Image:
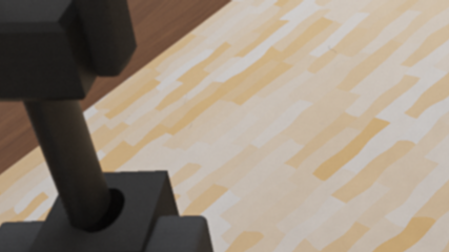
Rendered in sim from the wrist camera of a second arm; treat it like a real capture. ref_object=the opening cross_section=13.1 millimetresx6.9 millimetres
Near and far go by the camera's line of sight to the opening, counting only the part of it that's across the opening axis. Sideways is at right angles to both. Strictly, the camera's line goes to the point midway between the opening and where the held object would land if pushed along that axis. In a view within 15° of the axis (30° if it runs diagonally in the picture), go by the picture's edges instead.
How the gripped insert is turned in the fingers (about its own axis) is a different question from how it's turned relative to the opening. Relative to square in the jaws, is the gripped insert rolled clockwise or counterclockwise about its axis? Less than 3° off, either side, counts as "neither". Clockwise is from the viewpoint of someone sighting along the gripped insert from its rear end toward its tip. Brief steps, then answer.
Across its tip, its midline runs from (75, 210) to (106, 209)
Square in the fingers, that would run from (75, 210) to (106, 209)
So it's rolled about 0°
Answer: neither

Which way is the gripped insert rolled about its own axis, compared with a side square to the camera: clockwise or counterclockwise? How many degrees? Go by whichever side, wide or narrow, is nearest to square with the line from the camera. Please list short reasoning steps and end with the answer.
Across its tip, its midline runs from (75, 210) to (106, 209)
Square to the camera, that would run from (74, 213) to (106, 205)
So it's rolled about 24° clockwise
Answer: 24° clockwise

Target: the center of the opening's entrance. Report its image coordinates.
(102, 209)

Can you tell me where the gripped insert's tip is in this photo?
(90, 209)

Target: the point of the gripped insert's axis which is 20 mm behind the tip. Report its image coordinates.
(52, 101)

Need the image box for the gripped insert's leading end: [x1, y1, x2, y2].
[72, 191, 108, 229]

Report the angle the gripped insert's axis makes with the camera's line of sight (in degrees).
58

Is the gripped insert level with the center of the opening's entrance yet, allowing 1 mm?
Yes

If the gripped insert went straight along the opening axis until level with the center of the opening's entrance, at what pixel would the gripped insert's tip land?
(91, 210)

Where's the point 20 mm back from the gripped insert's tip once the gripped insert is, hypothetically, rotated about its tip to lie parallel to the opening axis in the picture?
(51, 101)

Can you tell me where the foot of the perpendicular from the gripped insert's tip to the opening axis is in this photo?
(102, 208)
